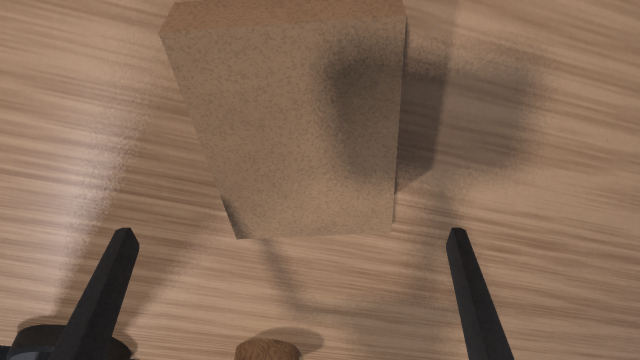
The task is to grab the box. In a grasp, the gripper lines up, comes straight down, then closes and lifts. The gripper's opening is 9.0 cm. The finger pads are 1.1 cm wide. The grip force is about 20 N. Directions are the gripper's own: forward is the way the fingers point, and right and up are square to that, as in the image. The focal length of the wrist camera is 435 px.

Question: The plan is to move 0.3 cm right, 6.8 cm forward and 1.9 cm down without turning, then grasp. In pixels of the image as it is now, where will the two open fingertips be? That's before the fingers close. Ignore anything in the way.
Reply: (203, 132) and (415, 131)

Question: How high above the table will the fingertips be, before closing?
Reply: 0.5 cm

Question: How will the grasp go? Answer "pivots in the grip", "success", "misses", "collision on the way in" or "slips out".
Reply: success
